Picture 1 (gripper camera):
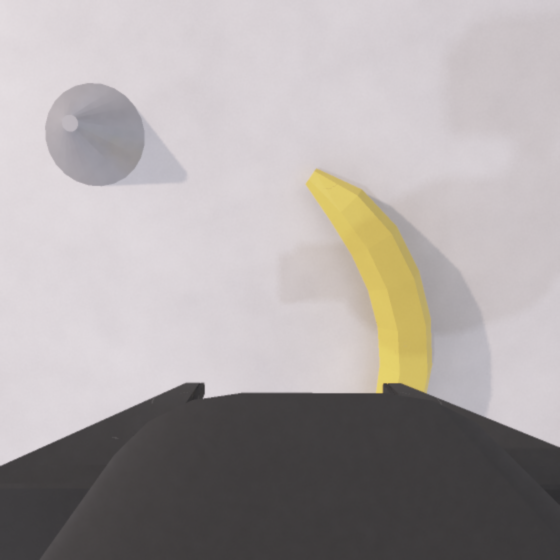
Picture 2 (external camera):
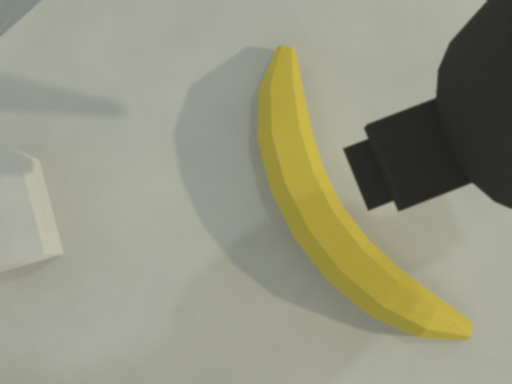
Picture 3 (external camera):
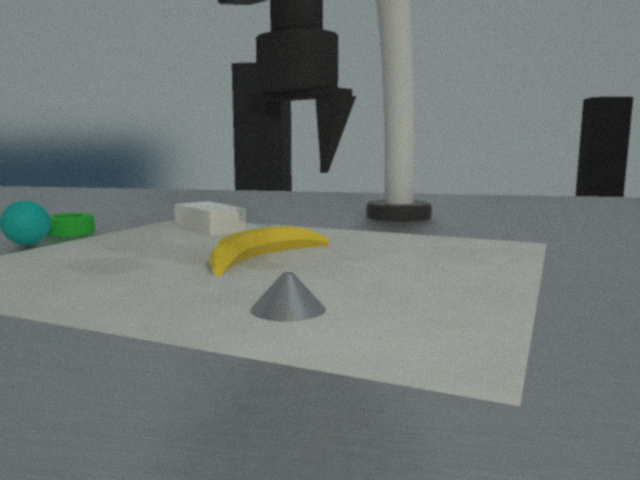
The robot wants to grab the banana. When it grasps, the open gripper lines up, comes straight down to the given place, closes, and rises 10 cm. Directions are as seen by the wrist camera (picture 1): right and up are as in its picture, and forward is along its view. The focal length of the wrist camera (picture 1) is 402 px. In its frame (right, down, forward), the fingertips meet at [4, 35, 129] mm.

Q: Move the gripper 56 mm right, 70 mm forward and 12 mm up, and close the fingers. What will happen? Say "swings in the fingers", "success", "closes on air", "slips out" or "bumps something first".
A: success

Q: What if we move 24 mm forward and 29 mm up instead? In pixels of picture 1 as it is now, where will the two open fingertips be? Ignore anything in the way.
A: [216, 295] and [366, 296]

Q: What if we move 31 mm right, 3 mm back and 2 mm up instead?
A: [300, 385] and [481, 385]

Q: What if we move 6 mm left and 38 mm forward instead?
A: [207, 363] and [345, 364]

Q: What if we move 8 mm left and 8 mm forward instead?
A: [186, 382] and [354, 382]

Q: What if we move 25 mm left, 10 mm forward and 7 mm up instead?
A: [137, 359] and [302, 360]

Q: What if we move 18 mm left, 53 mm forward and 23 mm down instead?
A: [187, 408] and [313, 408]

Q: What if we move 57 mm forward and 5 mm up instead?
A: [228, 343] and [350, 343]

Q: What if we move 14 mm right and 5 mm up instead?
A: [248, 374] and [425, 374]
